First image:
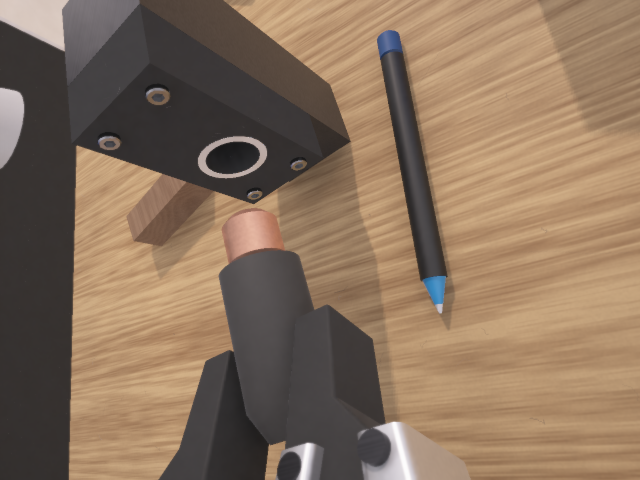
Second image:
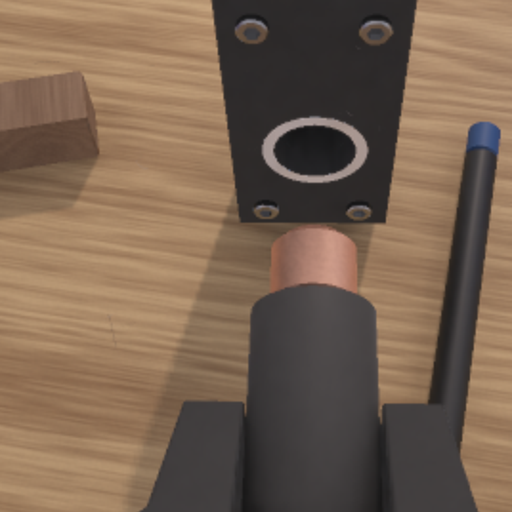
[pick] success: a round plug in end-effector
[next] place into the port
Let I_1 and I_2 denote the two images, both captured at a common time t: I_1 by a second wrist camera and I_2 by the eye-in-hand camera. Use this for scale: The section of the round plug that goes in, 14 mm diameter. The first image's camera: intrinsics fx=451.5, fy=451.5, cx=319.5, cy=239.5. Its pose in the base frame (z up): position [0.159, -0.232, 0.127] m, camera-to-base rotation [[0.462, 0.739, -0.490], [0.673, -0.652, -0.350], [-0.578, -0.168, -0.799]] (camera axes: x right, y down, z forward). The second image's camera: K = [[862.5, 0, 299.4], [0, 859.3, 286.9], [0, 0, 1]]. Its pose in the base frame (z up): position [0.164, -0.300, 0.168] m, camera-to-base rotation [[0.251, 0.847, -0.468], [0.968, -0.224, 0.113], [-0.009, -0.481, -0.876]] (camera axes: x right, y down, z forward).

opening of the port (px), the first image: (233, 158)
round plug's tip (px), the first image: (247, 218)
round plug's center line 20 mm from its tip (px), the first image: (265, 291)
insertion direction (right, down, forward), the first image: [-0.27, -0.89, 0.38]
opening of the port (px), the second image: (314, 151)
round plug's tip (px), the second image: (314, 240)
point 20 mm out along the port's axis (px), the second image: (313, 248)
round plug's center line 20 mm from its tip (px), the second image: (313, 350)
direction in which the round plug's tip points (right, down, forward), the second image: [0.01, -0.88, 0.48]
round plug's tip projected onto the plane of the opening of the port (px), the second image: (314, 152)
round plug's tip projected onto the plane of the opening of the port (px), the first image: (233, 158)
